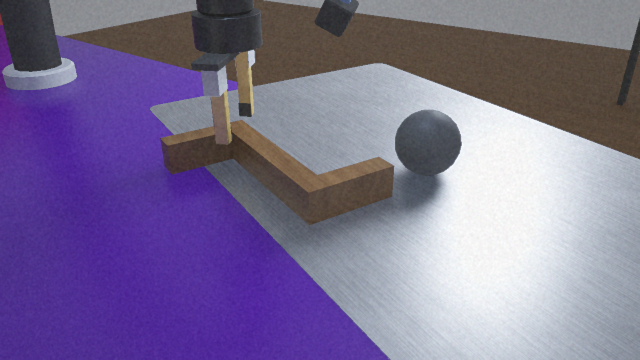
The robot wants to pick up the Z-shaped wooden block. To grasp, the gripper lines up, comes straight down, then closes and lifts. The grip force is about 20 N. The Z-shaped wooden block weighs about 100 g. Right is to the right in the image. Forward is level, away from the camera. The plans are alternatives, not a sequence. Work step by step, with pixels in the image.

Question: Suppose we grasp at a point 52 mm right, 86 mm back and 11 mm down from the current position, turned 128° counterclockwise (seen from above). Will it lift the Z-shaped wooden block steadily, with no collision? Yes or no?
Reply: Open fingertips: (252, 187) and (317, 171)
Their height above the table: 16 mm
Way in: clear.
The fingers overlap it by 13 mm from their tips.
Width at the pads: 20 mm
Once gripped, the pads press on it head-on.
Weight: about 100 g
Center of mass: (271, 165), 32 mm horizontally from the middle of where it's gripped
The pads can hold that.
Answer: Yes

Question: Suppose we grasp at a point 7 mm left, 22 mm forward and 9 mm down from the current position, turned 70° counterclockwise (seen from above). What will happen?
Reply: Open fingertips: (209, 122) and (256, 133)
Their height above the table: 18 mm
Way in: clear.
The fingers overlap it by 11 mm from their tips.
They only catch its edge, so the first finger pushes it aside.
Answer: A finger catches its edge, and pushes it aside.

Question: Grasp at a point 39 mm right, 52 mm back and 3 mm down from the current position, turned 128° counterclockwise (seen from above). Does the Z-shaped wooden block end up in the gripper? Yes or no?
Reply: Open fingertips: (241, 160) and (303, 146)
Their height above the table: 24 mm
Way in: clear.
The fingers overlap it by 5 mm from their tips.
Width at the pads: 20 mm
Once gripped, the pads press on it head-on.
Weight: about 100 g
Center of mass: (271, 165), 4 mm horizontally from the middle of where it's gripped
The pads can hold that.
Answer: Yes

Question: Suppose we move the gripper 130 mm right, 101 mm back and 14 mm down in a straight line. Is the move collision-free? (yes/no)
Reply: Path of the gripper's tip: (236, 127) to (381, 191)
Height above the table: 27 mm to 13 mm
After 19 mm, a finger hits the Z-shaped wooden block at (247, 147).
Answer: no

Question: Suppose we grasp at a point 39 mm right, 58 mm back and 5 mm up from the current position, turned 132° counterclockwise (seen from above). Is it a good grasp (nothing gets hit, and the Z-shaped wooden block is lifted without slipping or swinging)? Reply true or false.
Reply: Open fingertips: (239, 156) and (301, 141)
Their height above the table: 32 mm
Way in: clear.
Between the pads: nothing. They close 3 mm short of it.
Answer: false

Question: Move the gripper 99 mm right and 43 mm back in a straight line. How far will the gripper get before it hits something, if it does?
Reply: Path of the gripper's tip: (236, 127) to (340, 145)
Height above the table: 27 mm to 27 mm
After 12 mm, a finger hits the Z-shaped wooden block at (243, 142).
Answer: About 12 mm
